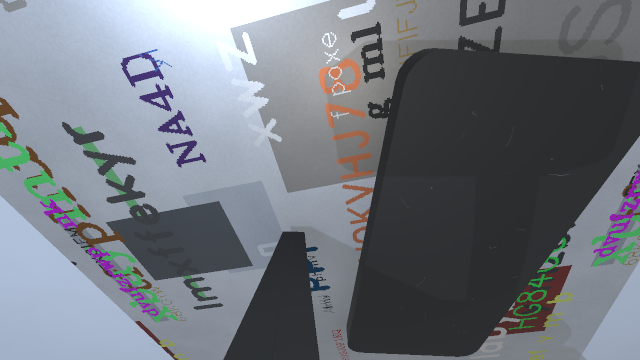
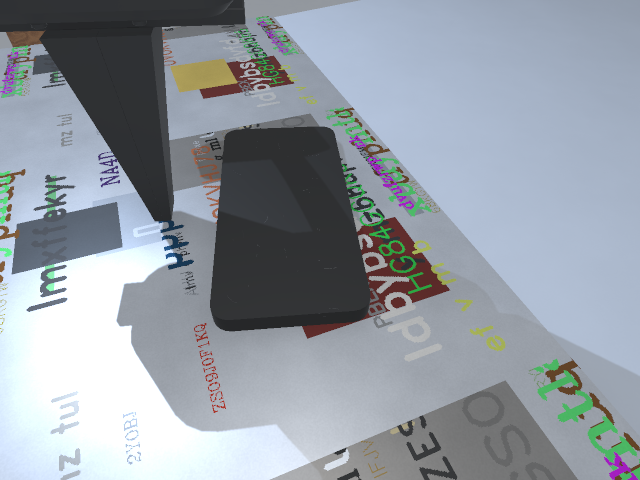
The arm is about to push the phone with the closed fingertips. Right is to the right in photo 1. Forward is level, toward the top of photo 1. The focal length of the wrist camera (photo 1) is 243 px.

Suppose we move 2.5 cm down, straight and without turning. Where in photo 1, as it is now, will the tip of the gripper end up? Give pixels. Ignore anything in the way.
(299, 207)

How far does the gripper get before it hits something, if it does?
About 0.4 cm
